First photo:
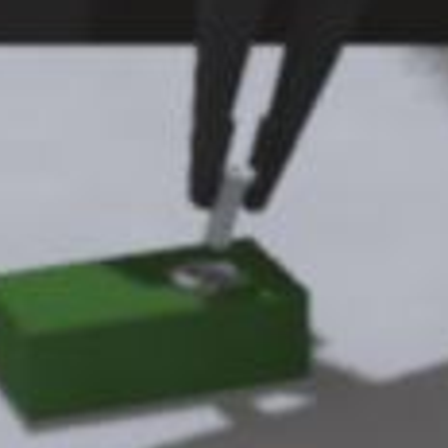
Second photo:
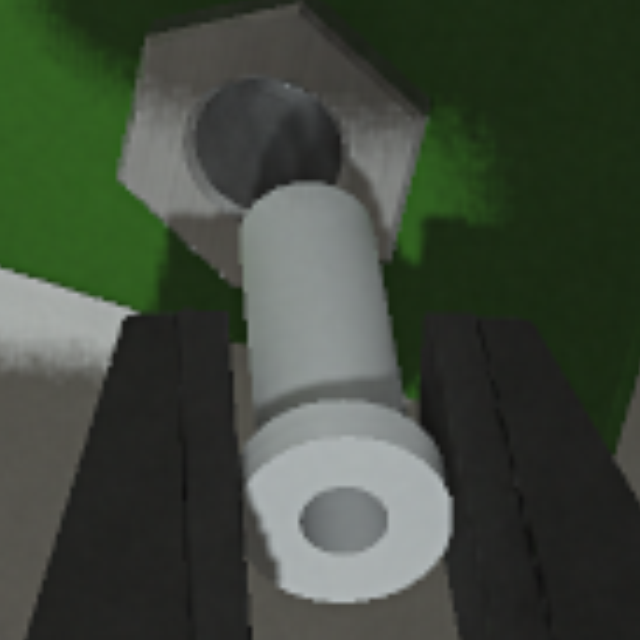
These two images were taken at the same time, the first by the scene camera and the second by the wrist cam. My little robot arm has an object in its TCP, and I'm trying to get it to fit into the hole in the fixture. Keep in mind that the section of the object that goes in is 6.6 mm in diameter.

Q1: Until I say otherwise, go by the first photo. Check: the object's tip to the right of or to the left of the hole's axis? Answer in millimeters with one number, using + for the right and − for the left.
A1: 3.0
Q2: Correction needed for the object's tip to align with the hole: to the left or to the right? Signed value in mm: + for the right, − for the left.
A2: -3.0
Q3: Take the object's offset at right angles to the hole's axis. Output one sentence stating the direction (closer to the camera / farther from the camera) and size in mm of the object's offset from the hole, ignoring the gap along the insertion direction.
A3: The object is 1.1 mm farther from the camera.
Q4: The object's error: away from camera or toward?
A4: Away from the camera.
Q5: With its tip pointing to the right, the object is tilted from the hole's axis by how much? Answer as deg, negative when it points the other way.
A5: -16
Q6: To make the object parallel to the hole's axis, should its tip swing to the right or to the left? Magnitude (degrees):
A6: 16° right
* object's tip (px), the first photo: [216, 241]
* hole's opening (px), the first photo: [203, 272]
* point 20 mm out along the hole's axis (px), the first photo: [202, 188]
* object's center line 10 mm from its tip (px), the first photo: [226, 200]
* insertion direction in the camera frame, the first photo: [0.07, 0.85, 0.53]
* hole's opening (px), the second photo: [266, 152]
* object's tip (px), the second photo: [306, 237]
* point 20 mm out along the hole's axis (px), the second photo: [190, 378]
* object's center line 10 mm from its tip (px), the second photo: [326, 386]
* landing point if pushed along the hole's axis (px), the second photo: [325, 168]
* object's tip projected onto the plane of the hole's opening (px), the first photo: [216, 270]
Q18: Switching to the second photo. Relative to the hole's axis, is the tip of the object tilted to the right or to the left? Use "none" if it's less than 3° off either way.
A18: left
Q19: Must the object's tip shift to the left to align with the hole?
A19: yes
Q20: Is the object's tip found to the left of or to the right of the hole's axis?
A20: right
